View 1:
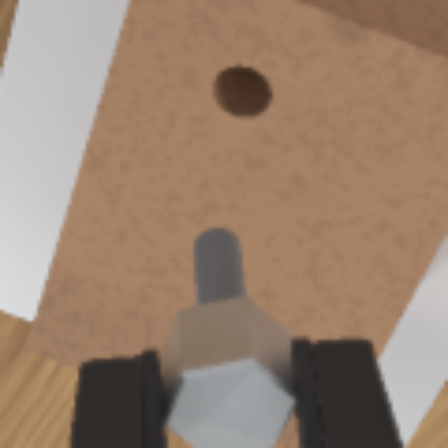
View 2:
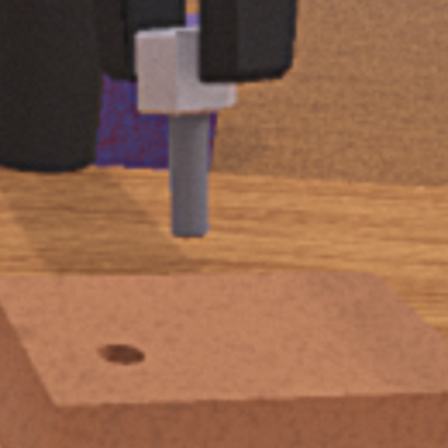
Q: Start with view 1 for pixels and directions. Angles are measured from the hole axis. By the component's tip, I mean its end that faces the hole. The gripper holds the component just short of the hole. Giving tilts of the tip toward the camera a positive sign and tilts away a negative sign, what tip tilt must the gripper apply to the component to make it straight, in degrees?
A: +4°
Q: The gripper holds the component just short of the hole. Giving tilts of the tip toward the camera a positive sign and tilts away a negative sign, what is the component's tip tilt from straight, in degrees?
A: -4°
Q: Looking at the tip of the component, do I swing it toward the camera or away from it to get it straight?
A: Toward
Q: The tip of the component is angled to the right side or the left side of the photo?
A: It is angled to the left side.
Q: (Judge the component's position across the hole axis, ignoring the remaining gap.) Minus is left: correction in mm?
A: -3 mm
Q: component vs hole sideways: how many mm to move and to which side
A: 3 mm, left
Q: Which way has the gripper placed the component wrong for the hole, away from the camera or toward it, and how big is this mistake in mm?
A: Away from the camera, 10 mm.
